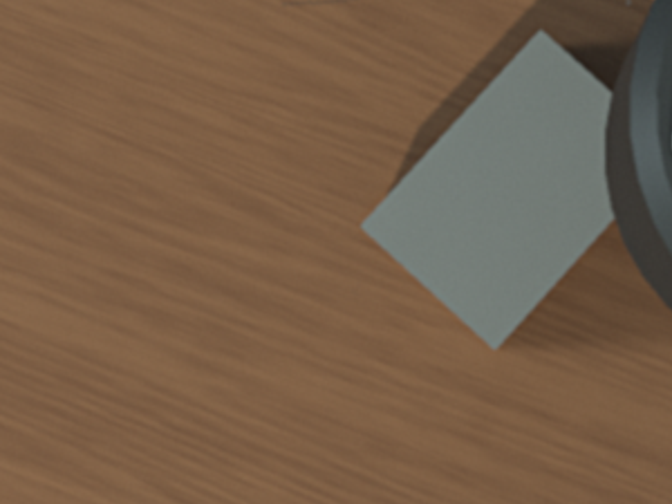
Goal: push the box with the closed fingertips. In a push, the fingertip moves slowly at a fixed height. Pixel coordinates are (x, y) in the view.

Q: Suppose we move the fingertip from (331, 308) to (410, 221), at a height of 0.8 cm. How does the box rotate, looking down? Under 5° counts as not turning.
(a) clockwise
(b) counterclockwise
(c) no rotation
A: a
